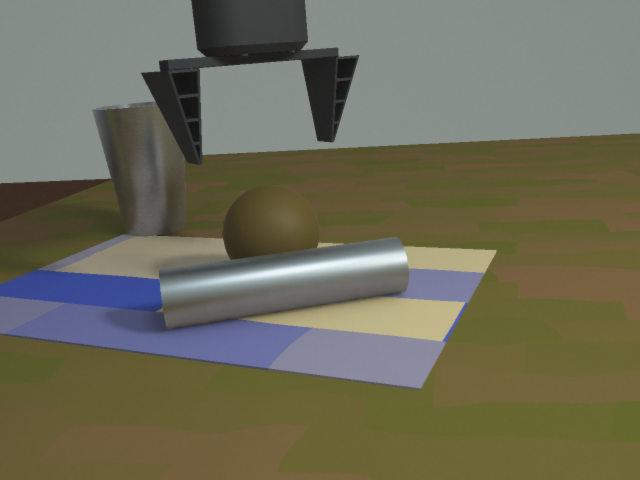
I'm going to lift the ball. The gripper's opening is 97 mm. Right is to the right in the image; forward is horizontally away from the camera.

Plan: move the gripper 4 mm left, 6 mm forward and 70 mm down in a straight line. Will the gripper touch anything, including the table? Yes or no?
No
